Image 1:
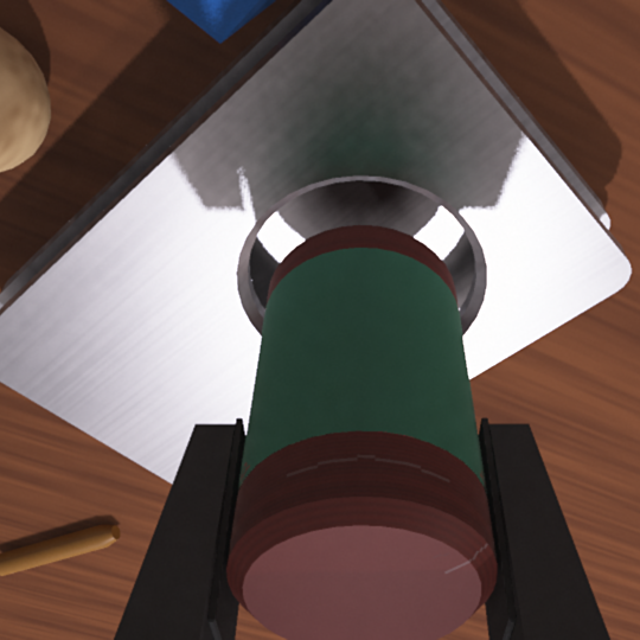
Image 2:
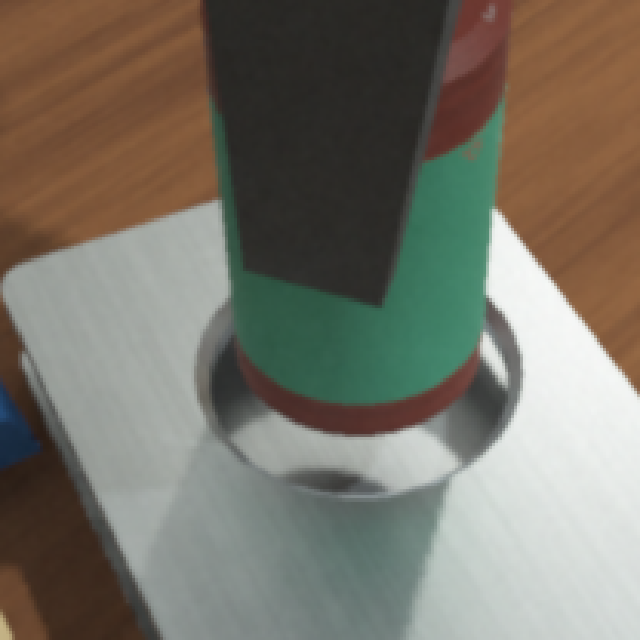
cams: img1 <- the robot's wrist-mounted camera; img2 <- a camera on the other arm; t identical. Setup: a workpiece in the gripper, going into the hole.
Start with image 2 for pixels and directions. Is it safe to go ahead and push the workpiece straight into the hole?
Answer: Yes. It's lined up and straight, so push it straight in.
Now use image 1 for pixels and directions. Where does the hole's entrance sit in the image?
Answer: [362, 287]
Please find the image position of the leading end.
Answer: [362, 296]
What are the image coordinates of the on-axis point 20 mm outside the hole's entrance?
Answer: [362, 371]
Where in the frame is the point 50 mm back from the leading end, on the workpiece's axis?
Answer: [362, 572]
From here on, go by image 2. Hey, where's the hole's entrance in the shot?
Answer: [359, 365]
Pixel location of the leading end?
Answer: [359, 351]
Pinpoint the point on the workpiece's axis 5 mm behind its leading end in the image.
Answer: [359, 324]
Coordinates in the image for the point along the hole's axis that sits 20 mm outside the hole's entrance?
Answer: [358, 249]
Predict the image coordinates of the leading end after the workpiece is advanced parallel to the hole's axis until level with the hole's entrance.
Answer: [359, 365]
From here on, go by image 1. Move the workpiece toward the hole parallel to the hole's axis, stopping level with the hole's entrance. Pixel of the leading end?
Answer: [362, 287]
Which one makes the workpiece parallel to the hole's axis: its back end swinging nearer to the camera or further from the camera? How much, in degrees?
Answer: 0°
